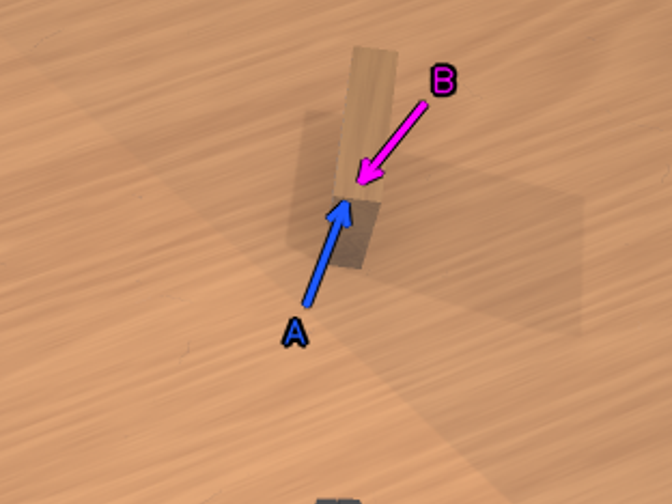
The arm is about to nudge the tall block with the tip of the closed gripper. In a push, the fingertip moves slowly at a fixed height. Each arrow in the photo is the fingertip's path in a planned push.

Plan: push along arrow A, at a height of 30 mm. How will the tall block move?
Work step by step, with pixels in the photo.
The push goes from [306, 304] to [344, 204].
In the photo, it goes mostly up.
The center of mass is at [357, 167]. Projected to the push's height, it's at [356, 174].
The push's line passes through the center of mass.
Pushing up, through the center of mass, slides it with almost no turn.
Answer: It slides along with almost no turn.
